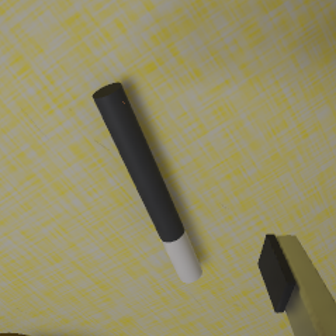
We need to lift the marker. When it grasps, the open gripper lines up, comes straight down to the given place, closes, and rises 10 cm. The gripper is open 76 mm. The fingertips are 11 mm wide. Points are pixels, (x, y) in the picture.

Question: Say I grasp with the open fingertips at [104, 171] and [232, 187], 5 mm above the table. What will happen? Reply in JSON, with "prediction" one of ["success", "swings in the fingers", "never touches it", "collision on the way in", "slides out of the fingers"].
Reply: {"prediction": "success"}
